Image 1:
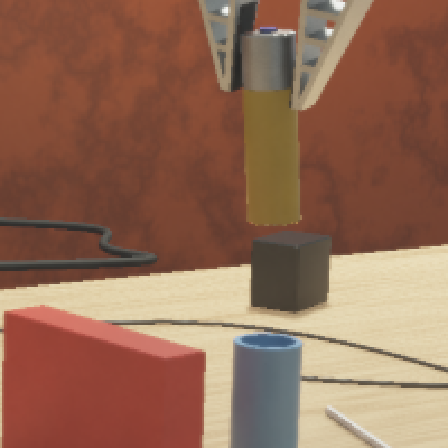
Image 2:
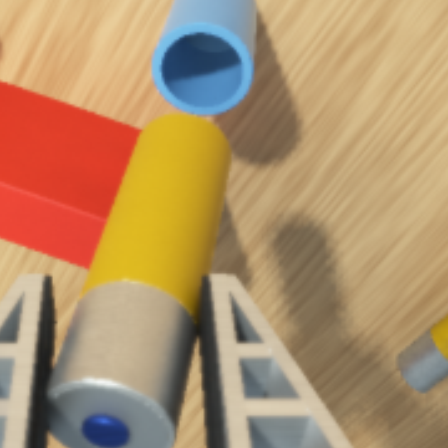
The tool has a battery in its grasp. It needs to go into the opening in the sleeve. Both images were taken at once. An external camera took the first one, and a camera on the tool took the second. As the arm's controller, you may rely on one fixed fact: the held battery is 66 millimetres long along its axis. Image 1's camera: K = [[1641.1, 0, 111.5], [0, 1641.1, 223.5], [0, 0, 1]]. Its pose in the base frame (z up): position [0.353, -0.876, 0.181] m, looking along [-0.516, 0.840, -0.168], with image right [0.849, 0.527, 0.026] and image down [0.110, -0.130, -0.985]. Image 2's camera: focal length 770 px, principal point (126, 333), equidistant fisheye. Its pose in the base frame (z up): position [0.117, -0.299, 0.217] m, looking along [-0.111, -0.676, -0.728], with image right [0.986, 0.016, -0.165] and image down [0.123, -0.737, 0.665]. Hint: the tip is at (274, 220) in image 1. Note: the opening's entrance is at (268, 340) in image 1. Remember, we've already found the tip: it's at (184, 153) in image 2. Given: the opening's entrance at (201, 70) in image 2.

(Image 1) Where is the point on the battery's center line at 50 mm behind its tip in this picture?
(269, 76)

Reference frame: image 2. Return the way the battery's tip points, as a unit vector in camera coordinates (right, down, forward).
[0.21, -0.72, 0.67]

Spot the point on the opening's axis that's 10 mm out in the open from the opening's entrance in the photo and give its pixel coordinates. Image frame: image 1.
(269, 312)

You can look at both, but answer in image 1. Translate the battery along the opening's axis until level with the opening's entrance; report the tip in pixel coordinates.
(269, 340)

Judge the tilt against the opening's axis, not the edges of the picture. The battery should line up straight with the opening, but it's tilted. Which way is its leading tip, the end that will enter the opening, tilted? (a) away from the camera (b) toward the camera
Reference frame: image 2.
b

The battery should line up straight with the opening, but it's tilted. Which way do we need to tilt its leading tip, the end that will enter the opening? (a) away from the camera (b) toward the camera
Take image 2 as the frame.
a

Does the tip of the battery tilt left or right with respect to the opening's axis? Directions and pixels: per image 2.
right

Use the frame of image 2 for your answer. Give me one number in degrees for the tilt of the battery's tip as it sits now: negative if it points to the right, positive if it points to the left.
-1.8°

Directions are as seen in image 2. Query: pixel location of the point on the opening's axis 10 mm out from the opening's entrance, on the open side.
(198, 87)

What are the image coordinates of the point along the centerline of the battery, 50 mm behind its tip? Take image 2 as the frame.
(130, 344)

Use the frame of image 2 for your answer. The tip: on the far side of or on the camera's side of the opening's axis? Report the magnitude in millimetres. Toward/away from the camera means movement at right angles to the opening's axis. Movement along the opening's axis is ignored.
camera's side, 1 mm

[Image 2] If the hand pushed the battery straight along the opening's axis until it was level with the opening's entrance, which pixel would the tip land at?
(202, 68)

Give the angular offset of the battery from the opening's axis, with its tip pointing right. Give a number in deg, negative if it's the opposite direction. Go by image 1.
4.2

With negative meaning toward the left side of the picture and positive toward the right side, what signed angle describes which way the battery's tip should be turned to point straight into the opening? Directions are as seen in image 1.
-4.2°
